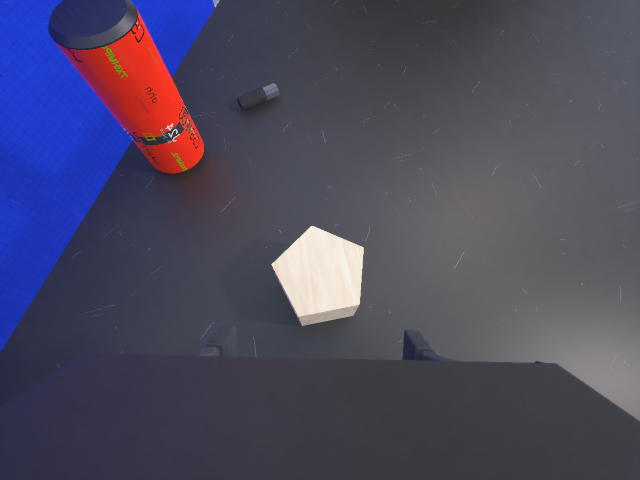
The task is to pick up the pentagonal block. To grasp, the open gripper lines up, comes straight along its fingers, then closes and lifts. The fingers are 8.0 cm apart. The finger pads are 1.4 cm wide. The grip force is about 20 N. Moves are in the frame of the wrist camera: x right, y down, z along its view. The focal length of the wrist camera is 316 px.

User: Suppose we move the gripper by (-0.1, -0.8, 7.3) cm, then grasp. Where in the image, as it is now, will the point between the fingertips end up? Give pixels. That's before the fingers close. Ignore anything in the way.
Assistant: (317, 299)

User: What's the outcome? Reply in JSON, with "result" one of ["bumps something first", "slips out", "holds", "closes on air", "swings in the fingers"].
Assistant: {"result": "holds"}

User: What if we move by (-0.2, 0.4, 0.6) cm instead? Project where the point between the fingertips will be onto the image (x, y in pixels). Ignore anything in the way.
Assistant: (314, 348)

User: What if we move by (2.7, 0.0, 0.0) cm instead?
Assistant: (375, 344)

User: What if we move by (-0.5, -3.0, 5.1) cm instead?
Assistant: (311, 272)

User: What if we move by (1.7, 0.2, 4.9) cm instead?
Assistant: (346, 322)

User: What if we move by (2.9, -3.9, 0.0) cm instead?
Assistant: (379, 263)

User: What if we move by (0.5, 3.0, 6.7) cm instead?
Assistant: (326, 355)

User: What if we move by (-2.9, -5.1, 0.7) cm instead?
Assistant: (262, 238)

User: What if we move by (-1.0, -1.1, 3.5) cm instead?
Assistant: (302, 306)
